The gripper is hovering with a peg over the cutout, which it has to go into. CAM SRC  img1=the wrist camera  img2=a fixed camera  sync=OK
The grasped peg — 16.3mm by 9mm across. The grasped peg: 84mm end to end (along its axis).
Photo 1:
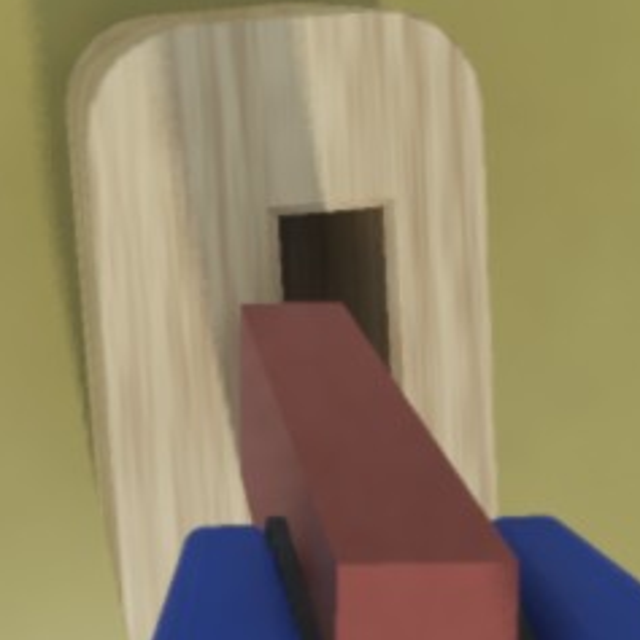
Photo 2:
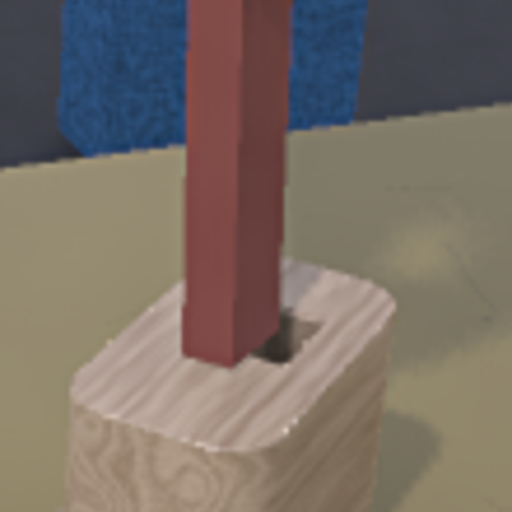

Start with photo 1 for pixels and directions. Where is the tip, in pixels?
(290, 391)
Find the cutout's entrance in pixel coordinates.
(336, 304)
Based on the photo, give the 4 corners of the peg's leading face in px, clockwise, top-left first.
(240, 304), (341, 301), (340, 477), (240, 478)
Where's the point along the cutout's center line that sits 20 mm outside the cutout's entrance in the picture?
(378, 342)
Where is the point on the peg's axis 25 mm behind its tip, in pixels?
(316, 454)
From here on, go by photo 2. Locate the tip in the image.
(231, 342)
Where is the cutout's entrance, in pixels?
(276, 333)
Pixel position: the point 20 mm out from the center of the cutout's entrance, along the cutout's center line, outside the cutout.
(287, 223)
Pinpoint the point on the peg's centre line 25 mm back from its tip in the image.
(235, 200)
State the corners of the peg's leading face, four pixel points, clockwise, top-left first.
(181, 355), (230, 316), (279, 329), (231, 369)
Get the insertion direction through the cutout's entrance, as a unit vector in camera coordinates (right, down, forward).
[-0.07, 0.88, 0.46]
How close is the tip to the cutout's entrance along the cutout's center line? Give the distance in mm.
0 mm
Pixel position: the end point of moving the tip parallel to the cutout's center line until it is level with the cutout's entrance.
(230, 344)
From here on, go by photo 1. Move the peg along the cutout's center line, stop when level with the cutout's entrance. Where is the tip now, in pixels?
(289, 390)
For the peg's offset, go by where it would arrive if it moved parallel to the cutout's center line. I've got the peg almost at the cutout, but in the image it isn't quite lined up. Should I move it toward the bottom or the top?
top
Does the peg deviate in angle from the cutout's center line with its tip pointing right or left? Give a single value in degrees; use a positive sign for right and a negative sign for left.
+4
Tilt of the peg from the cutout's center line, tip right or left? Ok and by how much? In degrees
Right, 4 deg
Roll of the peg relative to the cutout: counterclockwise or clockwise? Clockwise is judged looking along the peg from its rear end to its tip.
Clockwise
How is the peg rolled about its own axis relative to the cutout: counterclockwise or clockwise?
Clockwise
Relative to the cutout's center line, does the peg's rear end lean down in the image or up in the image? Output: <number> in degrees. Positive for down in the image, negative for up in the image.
0
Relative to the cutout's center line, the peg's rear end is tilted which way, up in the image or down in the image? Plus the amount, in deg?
0 deg
